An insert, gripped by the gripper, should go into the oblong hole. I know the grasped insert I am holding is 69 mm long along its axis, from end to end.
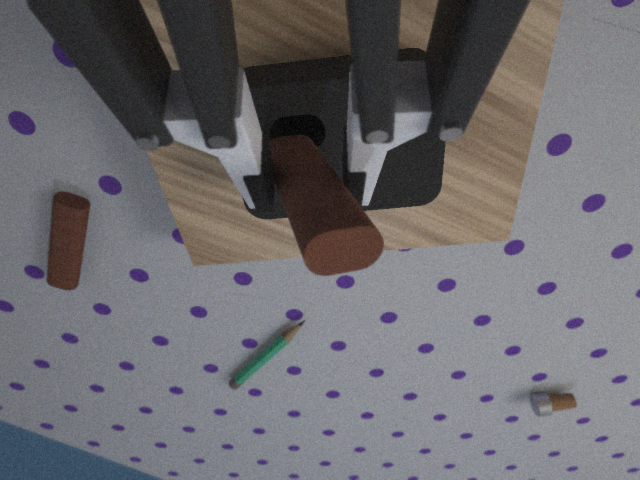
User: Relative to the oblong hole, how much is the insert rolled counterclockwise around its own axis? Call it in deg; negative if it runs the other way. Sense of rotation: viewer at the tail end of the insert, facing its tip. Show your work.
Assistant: Across its tip, its midline runs from (265, 154) to (314, 148)
Matched to the oblong hole, that would run from (265, 156) to (314, 146)
So it's rolled about 4° clockwise
Answer: -4
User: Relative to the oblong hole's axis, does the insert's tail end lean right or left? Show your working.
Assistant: Tip at (290, 151)
50 mm back along its center line: (323, 213)
If it were straight, that would be at (278, 235)
The difference has a component of 41.7 px right
At about 3.86 px/mm, that's 41.7 / 3.86 = 10.8 mm
Its tail end leans asin(10.8 / 50) = 12° that way, so its tip points left
Answer: Right
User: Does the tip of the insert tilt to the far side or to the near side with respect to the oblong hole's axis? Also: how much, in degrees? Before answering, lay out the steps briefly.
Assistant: Tip at (290, 151)
50 mm back along its center line: (323, 213)
If it were straight, that would be at (278, 235)
The difference has a component of 23.7 px to the near side
At about 3.14 px/mm, that's 23.7 / 3.14 = 7.5 mm
Its tail end leans asin(7.5 / 50) = 9° that way, so its tip points to the far side
Answer: Far side, 9 degrees
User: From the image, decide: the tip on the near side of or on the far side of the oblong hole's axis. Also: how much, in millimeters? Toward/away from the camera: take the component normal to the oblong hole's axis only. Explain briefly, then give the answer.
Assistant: Tip at (290, 151), oblong hole at (297, 133)
Gap along the axis ≈ 2.5 mm
Pushed straight in, it lands at (290, 148)
Its miss has a component of 15.6 px to the far side
Scale that way ≈ 2.59 px/mm
Offset = 15.6 / 2.59 = 6.0 mm
Answer: Far side, 6.0 mm
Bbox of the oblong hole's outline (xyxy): [269, 114, 325, 151]
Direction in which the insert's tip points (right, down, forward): [-0.23, -0.50, 0.83]
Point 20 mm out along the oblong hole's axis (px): (294, 159)
